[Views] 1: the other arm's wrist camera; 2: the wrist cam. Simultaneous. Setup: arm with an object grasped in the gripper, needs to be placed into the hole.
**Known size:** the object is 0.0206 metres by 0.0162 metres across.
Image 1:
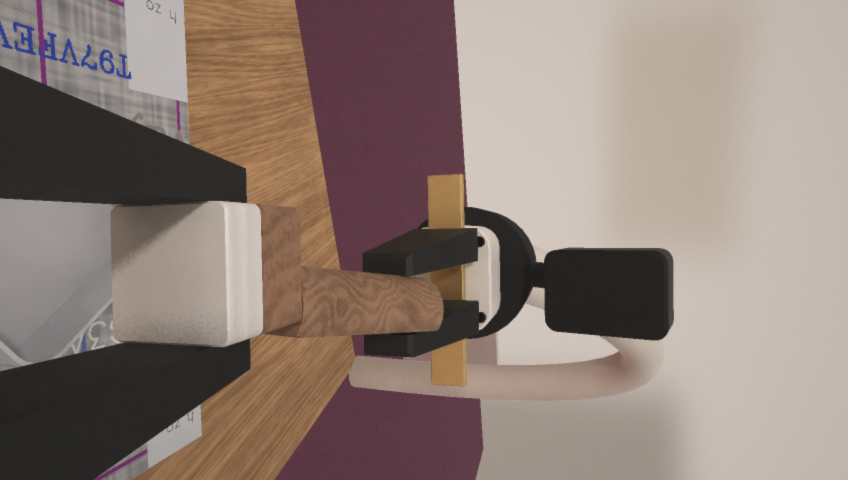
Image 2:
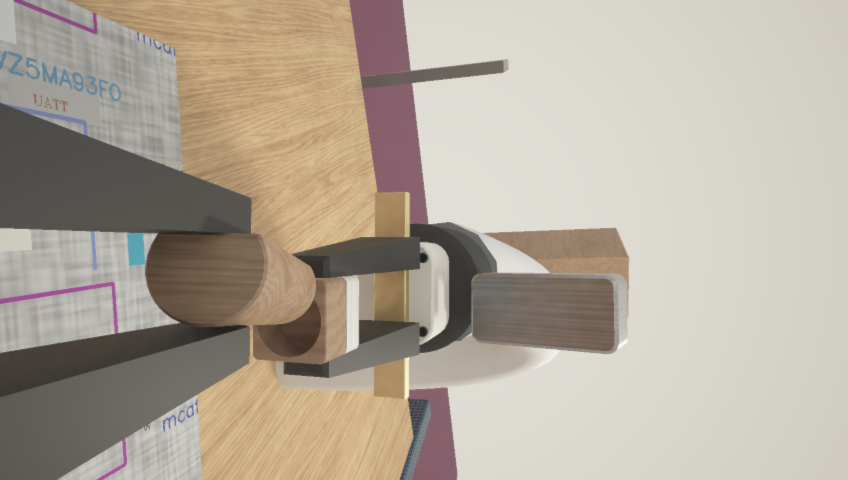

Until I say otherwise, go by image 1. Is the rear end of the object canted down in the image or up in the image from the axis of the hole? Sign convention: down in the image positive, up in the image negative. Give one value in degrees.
11.1

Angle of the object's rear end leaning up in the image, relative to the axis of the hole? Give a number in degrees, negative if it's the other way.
-11.1

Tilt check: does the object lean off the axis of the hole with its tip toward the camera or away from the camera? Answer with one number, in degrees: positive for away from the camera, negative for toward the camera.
17.7

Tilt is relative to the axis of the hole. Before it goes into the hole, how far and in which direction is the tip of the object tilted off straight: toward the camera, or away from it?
17.7° away from the camera

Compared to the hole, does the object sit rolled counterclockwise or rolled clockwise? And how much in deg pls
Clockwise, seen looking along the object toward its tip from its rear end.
0.0°

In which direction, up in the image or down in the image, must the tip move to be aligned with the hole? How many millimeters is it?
up, 10.4 mm

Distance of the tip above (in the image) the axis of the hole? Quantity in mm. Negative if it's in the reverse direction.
-10.4
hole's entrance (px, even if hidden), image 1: (251, 264)
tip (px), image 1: (273, 308)
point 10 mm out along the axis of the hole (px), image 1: (276, 262)
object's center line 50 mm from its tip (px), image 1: (405, 309)
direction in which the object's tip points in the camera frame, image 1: [-0.57, -0.12, -0.81]
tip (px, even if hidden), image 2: (278, 286)
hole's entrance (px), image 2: (288, 320)
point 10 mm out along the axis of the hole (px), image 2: (268, 325)
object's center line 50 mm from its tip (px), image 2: (217, 269)
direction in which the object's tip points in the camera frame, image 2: [-0.06, 0.15, 0.99]
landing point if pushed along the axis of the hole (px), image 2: (291, 285)
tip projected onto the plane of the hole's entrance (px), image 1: (256, 313)

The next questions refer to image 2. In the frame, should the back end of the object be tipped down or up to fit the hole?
down

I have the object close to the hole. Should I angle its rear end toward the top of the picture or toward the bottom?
Bottom

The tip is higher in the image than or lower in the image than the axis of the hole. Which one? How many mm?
higher, 10.0 mm

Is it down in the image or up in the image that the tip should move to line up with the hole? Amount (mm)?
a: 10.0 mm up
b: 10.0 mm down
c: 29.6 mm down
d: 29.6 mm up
b
